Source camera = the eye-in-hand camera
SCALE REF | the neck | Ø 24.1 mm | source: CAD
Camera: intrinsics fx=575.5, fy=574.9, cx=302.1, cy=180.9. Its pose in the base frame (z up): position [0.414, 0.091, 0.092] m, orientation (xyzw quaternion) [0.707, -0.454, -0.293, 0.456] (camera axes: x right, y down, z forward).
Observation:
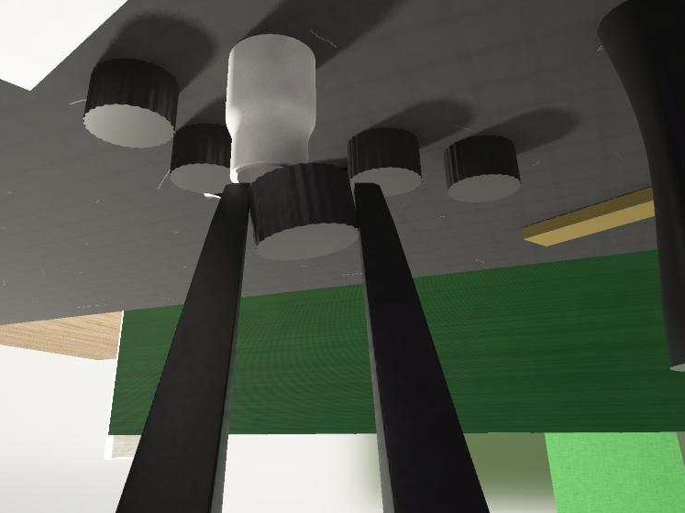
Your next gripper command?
Tilt the grasped cap's tail end 9° left, pivoting on its leading end. Shift the grasped cap 9 mm left and 3 mm to the far side. Then guide it straight on.
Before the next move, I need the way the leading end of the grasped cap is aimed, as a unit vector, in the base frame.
[-0.07, 0.14, -0.99]
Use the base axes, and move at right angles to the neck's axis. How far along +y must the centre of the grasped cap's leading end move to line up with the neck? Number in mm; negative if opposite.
7
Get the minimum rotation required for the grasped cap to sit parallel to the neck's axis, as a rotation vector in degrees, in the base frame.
[-8, -4, 0]
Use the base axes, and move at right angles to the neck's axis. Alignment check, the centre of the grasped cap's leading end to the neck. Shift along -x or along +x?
-x
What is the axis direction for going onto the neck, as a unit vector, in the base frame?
[0.00, 0.00, -1.00]
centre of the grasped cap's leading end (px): [298, 186]
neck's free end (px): [269, 179]
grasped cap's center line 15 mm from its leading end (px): [306, 232]
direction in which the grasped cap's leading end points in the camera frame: [-0.16, -0.90, 0.41]
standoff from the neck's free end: 4 mm
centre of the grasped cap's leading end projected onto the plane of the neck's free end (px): [298, 175]
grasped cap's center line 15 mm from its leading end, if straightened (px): [298, 233]
